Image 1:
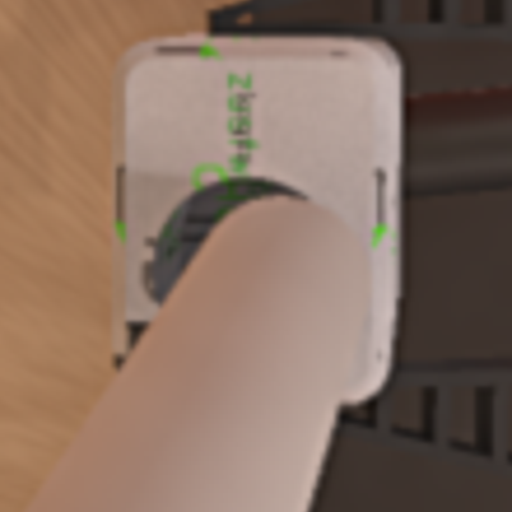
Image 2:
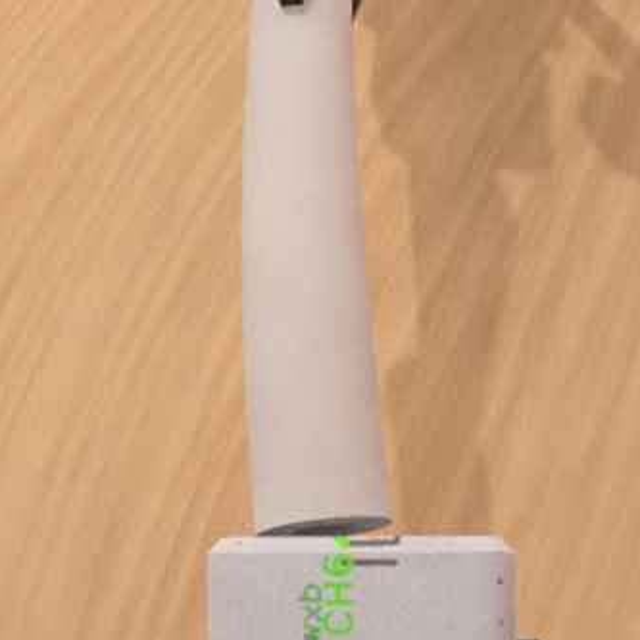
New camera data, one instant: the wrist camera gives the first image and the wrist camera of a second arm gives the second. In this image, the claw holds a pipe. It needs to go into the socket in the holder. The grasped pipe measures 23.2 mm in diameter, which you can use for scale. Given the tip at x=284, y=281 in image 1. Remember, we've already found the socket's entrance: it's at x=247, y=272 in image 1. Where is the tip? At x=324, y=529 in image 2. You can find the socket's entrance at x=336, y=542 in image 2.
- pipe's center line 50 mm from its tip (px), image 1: x=220, y=416
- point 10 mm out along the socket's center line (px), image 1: x=239, y=284
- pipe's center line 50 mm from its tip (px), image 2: x=303, y=261
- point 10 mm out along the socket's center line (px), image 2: x=337, y=484
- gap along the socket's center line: 1.8 mm
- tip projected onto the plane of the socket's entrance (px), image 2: x=324, y=540
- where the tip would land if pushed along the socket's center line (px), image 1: x=285, y=279

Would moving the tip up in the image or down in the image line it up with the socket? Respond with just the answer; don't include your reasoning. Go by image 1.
up

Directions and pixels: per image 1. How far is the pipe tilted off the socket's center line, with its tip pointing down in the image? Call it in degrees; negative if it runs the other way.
-8

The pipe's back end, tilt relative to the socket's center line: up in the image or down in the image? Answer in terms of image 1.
down

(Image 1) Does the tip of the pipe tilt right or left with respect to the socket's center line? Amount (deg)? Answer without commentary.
right, 3°

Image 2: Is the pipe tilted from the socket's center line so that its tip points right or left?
right

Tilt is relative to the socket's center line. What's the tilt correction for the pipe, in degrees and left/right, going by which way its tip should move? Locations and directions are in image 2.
7° left
